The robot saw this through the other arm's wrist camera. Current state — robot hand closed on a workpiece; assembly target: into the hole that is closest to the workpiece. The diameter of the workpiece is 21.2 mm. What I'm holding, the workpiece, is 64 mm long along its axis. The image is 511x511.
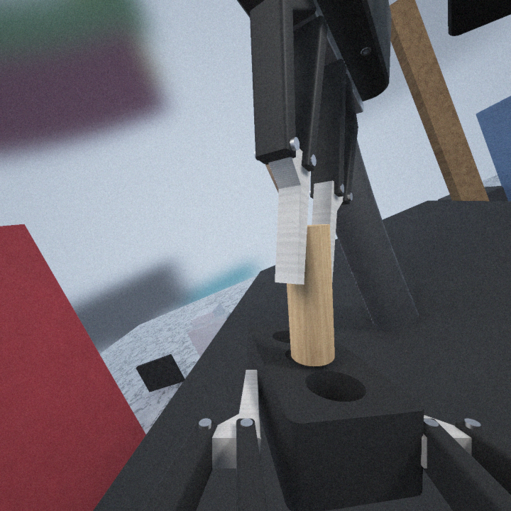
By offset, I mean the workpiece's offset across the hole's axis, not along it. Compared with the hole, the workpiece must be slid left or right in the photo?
Left

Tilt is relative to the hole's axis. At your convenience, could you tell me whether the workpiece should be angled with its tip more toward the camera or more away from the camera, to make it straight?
Toward

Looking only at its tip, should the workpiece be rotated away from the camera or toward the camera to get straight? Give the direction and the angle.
Toward the camera, 7°

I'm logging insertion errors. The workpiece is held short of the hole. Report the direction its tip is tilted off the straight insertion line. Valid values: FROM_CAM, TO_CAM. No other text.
FROM_CAM

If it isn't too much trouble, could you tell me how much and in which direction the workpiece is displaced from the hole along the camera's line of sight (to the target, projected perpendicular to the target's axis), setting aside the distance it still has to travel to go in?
8 mm toward the camera

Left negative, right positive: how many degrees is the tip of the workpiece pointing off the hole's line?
3°
